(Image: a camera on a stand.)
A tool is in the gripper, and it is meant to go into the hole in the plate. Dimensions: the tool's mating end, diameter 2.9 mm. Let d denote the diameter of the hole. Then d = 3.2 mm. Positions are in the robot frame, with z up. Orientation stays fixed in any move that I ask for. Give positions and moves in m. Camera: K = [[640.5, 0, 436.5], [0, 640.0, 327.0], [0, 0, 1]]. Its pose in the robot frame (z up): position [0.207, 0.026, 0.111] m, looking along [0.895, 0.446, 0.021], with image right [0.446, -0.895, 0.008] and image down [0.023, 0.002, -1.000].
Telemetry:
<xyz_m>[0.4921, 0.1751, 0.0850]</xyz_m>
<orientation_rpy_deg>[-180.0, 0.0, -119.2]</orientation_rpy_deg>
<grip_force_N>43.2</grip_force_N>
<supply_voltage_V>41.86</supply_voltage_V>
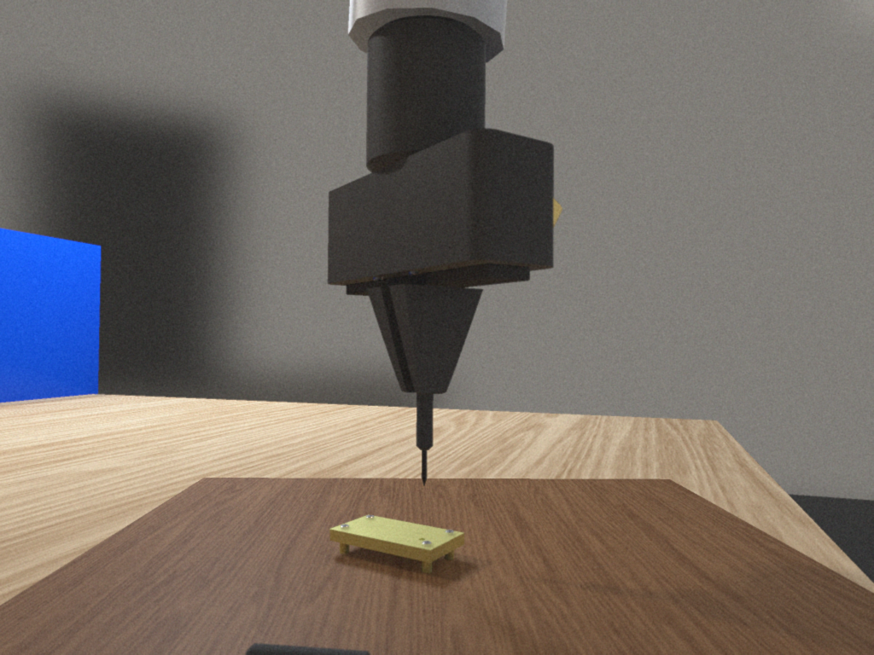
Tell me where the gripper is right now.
[0.4921, 0.1751, 0.0850]
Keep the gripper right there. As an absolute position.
[0.4921, 0.1751, 0.0850]
